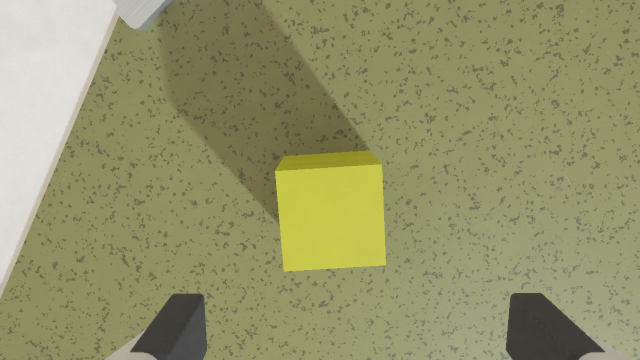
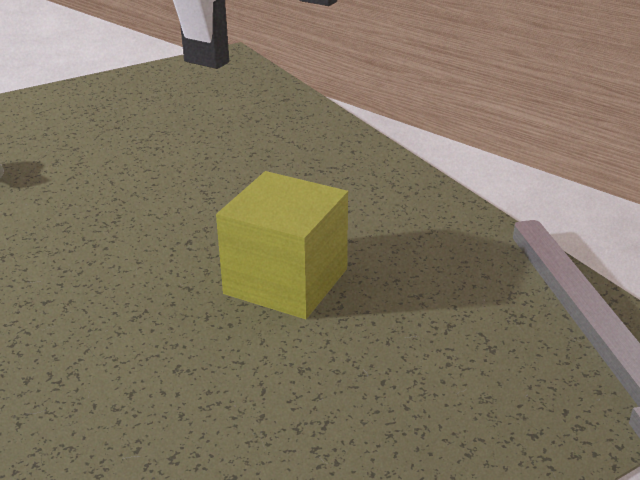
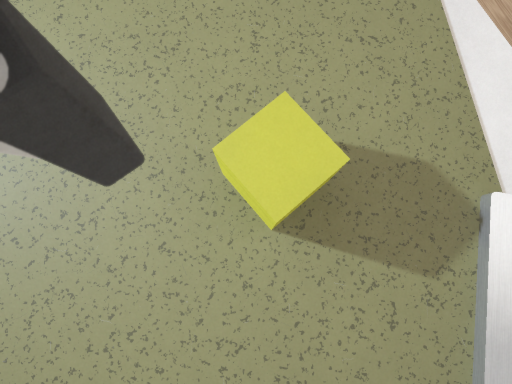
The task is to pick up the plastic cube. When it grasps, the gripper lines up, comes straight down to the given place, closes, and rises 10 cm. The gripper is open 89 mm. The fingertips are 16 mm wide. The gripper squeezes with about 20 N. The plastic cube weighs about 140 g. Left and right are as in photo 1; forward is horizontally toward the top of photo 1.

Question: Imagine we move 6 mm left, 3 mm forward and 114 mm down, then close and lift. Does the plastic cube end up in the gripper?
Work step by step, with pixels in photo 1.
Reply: Open fingertips: (249, 211) and (411, 211)
Their height above the table: 41 mm
Way in: clear.
The fingers overlap it by 14 mm from their tips.
Width at the pads: 54 mm
Once gripped, the pads press on it head-on.
Weight: about 140 g
Center of mass: (330, 205), 1 mm horizontally from the middle of where it's gripped
The pads can hold that.
Answer: Yes.
